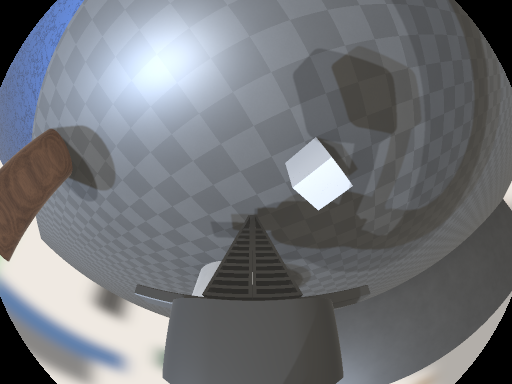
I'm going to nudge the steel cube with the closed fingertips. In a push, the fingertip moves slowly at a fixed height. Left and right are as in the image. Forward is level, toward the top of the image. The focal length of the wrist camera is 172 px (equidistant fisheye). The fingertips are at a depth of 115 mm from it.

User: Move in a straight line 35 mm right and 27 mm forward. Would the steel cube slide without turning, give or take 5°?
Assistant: No.

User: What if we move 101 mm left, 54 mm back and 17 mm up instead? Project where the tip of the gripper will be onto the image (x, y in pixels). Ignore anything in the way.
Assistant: (150, 265)

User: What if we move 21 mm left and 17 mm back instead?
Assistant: (225, 233)

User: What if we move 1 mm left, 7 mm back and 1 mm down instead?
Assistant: (251, 225)
